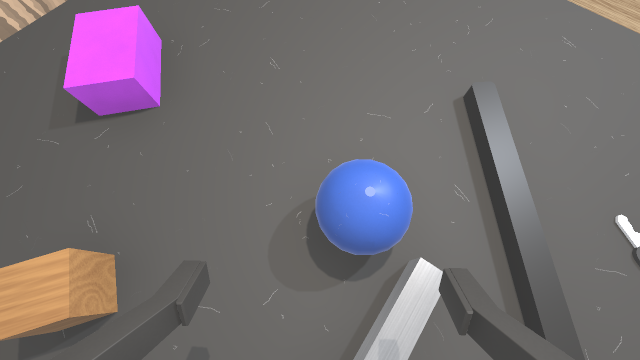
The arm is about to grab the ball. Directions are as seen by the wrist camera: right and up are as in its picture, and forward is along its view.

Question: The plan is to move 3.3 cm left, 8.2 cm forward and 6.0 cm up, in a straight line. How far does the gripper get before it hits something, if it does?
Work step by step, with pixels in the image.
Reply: Path of the gripper's tip: (323, 275) to (271, 140)
Height above the table: 9.1 cm to 3.6 cm
After 5.8 cm, a finger hits the ball at (374, 193).
Answer: About 5.8 cm

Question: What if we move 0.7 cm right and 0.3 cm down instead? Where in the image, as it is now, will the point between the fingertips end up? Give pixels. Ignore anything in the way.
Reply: (341, 284)

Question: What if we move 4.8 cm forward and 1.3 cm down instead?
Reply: (322, 269)

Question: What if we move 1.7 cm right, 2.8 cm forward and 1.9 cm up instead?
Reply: (361, 213)

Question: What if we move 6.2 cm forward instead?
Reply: (322, 239)
